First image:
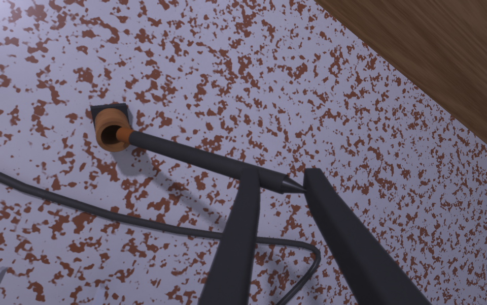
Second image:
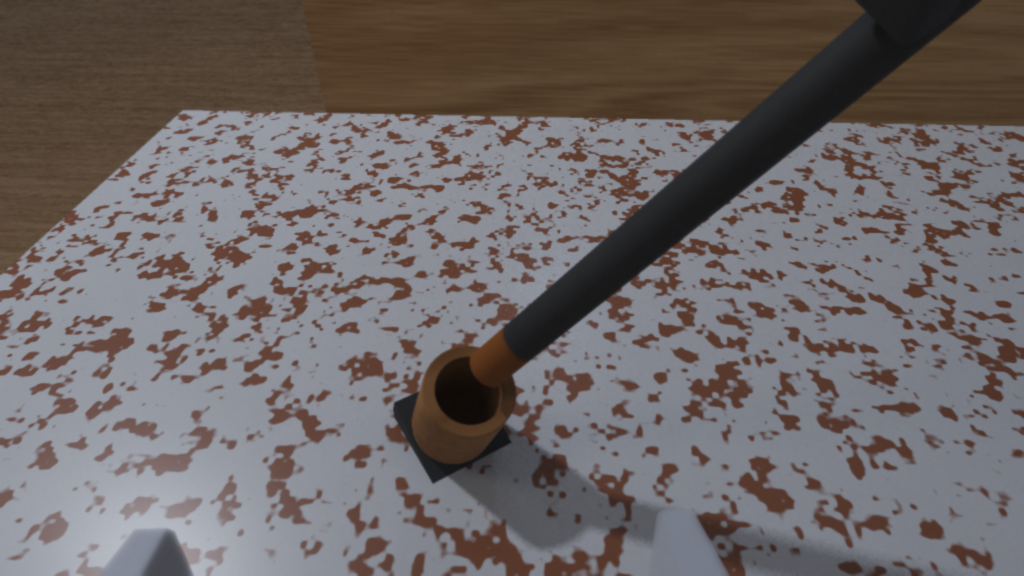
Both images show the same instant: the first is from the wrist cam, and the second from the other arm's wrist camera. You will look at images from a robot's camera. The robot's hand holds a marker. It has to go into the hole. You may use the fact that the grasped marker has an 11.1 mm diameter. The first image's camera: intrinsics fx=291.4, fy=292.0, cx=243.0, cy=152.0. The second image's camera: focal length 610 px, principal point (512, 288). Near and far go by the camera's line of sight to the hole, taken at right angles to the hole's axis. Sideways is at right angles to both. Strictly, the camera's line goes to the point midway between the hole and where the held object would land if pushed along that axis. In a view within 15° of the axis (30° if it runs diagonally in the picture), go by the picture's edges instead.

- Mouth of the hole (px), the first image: (114, 136)
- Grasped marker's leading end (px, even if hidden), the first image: (121, 134)
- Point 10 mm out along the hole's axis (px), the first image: (115, 141)
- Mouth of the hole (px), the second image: (469, 389)
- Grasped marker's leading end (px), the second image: (484, 371)
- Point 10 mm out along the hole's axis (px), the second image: (476, 377)
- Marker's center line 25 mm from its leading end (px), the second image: (545, 320)
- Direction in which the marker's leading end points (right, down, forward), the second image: [-0.64, 0.58, 0.51]
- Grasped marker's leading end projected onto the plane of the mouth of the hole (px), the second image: (482, 374)
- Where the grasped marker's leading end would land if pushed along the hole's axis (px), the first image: (121, 132)

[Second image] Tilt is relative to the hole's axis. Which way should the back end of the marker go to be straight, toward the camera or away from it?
Toward the camera, by 28°.

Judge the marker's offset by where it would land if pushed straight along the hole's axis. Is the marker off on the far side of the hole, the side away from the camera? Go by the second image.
Yes

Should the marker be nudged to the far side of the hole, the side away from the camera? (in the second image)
No

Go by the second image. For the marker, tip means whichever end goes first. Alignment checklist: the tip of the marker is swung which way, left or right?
left

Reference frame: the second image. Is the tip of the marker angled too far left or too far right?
Too far left

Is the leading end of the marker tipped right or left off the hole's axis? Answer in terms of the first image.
Left

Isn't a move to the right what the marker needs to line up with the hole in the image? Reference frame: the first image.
No

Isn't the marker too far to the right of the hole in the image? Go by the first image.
Yes
